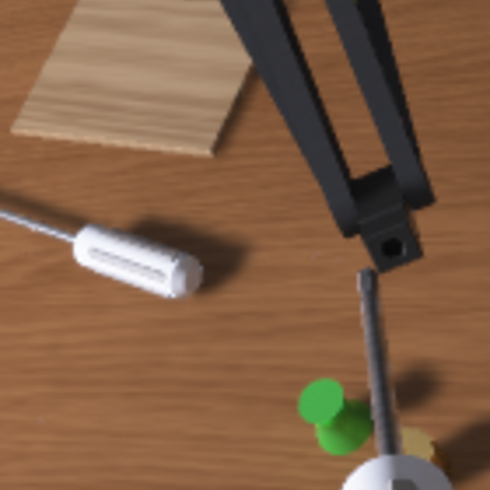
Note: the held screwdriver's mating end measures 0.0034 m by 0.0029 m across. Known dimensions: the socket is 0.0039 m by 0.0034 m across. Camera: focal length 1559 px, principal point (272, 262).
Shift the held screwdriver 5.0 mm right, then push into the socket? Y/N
No. Tilt the held screwdriver's back end 7° away from the camera, pivoting on its leading end. Then make that move, and push it straight in.
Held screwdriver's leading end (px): (367, 275)
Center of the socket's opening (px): (393, 249)
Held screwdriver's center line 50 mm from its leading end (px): (386, 423)
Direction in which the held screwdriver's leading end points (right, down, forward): [0.00, -0.39, 0.92]
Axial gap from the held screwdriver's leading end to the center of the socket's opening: 7.5 mm
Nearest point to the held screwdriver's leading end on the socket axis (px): (398, 271)
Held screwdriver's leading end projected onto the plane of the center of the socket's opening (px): (363, 252)
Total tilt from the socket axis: 7°
